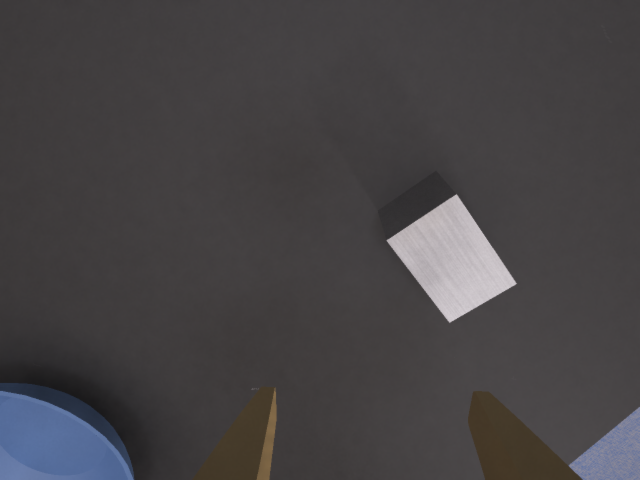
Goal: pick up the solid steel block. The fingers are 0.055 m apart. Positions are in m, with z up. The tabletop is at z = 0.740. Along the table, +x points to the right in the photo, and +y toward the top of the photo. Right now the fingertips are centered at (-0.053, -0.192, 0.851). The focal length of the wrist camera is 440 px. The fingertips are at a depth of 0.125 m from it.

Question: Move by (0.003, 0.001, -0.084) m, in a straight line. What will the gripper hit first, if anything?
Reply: The solid steel block

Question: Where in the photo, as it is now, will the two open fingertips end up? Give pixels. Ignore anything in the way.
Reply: (302, 264) and (423, 266)
